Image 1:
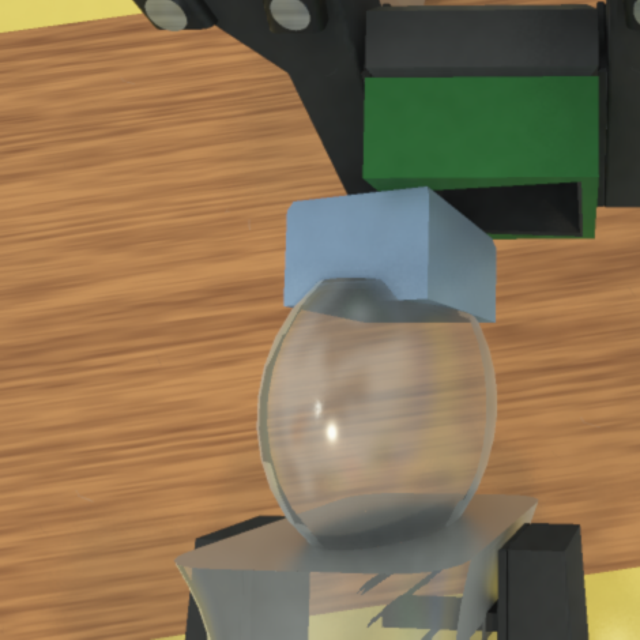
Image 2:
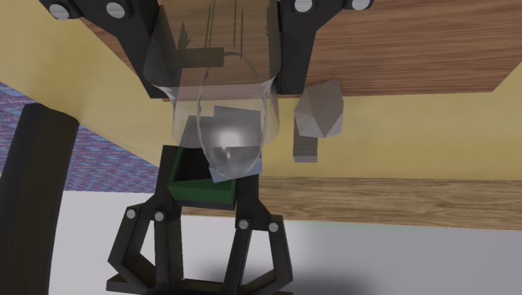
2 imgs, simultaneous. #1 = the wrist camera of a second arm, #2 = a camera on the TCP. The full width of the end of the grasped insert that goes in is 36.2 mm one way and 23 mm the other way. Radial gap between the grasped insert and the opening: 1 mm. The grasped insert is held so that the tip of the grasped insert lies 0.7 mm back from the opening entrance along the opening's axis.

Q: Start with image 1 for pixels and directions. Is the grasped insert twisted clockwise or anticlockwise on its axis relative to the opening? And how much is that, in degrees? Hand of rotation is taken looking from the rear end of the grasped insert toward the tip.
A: 7° anticlockwise
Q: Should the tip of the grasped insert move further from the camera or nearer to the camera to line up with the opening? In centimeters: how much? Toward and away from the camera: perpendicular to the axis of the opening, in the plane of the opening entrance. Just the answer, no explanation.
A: 0.31 cm nearer
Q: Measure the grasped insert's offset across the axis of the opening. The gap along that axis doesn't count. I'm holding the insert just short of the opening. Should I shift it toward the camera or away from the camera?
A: I should shift it toward the camera.
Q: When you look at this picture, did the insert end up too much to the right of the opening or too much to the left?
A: left
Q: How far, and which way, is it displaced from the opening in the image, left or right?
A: 16.3 mm left
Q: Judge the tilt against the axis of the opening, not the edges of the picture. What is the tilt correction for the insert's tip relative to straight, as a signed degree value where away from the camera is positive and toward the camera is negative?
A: -2°
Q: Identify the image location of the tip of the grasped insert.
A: (399, 219)
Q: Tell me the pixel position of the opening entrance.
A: (501, 214)
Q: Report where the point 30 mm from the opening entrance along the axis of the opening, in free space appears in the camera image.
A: (500, 401)
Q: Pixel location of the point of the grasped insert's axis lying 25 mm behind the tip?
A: (395, 374)
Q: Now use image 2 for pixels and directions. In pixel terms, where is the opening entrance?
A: (207, 150)
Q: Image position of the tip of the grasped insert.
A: (239, 151)
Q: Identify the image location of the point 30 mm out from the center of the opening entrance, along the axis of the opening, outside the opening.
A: (196, 111)
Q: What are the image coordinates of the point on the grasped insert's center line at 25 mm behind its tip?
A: (234, 121)
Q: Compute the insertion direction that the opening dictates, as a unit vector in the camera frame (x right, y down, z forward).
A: [0.03, 0.57, 0.82]
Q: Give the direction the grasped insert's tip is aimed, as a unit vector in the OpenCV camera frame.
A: [0.03, 0.55, 0.83]
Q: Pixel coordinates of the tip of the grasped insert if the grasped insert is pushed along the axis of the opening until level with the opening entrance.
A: (239, 152)
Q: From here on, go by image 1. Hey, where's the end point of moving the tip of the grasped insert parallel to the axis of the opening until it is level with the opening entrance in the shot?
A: (399, 214)
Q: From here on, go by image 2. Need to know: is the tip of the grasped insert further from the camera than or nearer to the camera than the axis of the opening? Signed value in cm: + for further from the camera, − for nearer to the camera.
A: -0.57
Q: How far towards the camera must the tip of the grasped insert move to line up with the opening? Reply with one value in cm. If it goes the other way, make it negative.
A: -0.57
